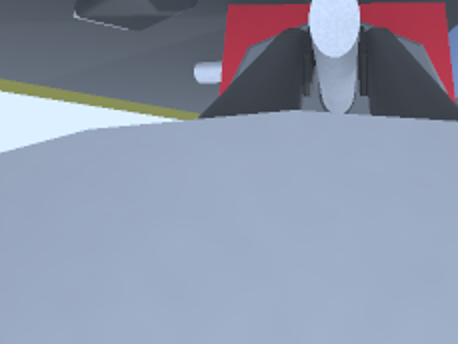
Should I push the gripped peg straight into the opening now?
Yes. It's lined up and straight, so slide it straight in.
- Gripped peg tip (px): (337, 87)
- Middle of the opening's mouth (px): (337, 89)
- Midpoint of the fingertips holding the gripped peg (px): (336, 44)
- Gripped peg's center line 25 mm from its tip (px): (336, 67)
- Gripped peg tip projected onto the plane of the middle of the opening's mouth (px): (338, 90)
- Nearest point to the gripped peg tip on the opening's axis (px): (336, 86)
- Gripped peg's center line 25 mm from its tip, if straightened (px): (336, 67)
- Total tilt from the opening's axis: 0.1°
